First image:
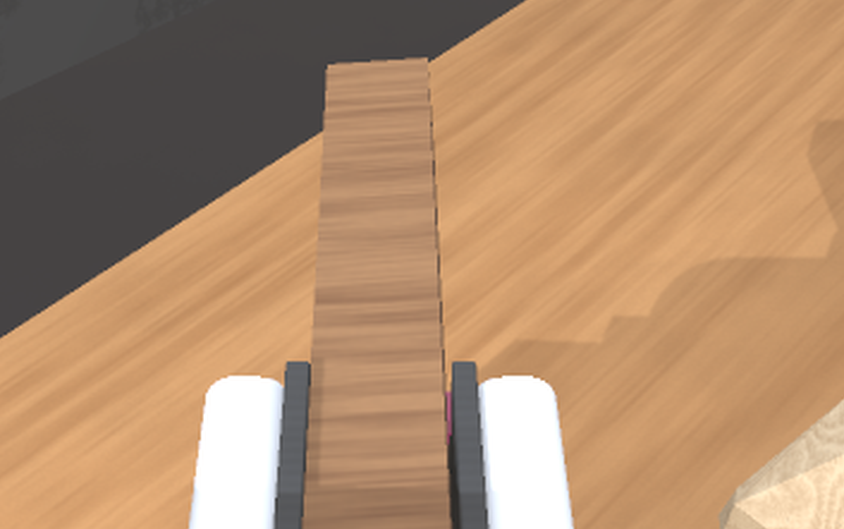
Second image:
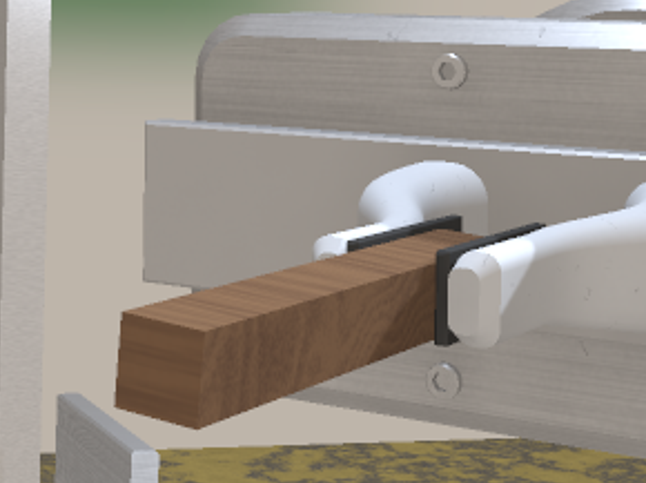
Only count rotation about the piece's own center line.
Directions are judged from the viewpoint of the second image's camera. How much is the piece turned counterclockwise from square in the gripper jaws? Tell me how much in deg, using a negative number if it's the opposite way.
-4

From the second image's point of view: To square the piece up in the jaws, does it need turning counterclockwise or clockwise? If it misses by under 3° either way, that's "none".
counterclockwise

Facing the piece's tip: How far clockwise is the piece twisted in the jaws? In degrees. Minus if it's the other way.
4
